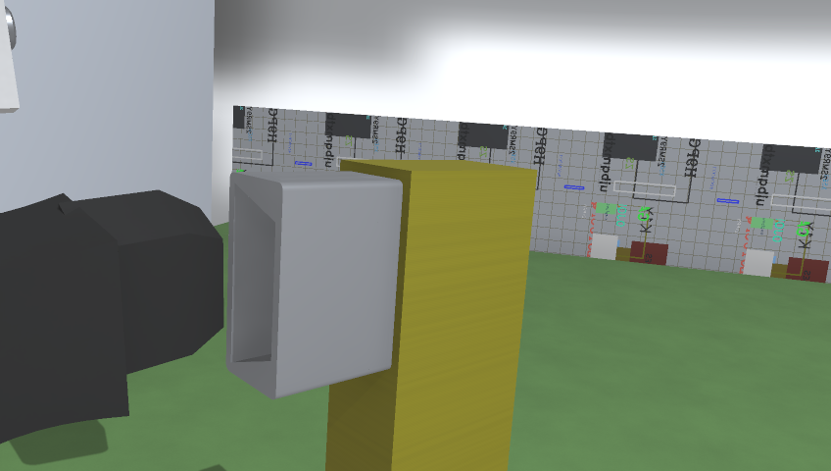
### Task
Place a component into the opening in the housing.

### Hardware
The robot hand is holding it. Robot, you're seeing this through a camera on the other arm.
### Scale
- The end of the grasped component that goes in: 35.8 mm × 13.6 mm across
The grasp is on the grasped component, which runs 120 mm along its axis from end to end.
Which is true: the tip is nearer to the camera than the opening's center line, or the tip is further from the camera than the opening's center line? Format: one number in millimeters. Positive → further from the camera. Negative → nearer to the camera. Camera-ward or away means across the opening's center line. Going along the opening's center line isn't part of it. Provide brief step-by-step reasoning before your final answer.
Tip at [212, 275], opening at [252, 283]
Gap along the axis ≈ 6.1 mm
Pushed straight in, it lands at [238, 272]
Its miss has a component of 12.5 px further from the camera
Scale that way ≈ 2.28 px/mm
Offset = 12.5 / 2.28 = 5.5 mm
Final answer: 5.5
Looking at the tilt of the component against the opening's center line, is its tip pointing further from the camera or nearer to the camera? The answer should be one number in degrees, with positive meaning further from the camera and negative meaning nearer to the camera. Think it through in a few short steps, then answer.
Tip at [212, 275]
30 mm back along its center line: [57, 310]
If it were straight, that would be at [56, 293]
The difference has a component of 1.6 px further from the camera
At about 1.56 px/mm, that's 1.6 / 1.56 = 1.0 mm
Its tail end leans asin(1.0 / 30) = 2° that way, so its tip points nearer to the camera
Final answer: -2
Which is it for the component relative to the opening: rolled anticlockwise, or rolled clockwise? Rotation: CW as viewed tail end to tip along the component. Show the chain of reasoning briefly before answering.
Across its tip, its midline runs from [211, 216] to [212, 330]
Matched to the opening, that would run from [206, 213] to [217, 333]
So it's rolled about 9° clockwise
Final answer: clockwise
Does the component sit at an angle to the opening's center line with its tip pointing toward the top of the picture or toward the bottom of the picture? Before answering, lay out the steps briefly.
Tip at [212, 275]
30 mm back along its center line: [57, 310]
If it were straight, that would be at [56, 293]
The difference has a component of 16.7 px toward the bottom of the picture
At about 5.52 px/mm, that's 16.7 / 5.52 = 3.0 mm
Its tail end leans asin(3.0 / 30) = 6° that way, so its tip points toward the top of the picture
Final answer: up
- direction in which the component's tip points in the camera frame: [0.74, -0.17, 0.65]
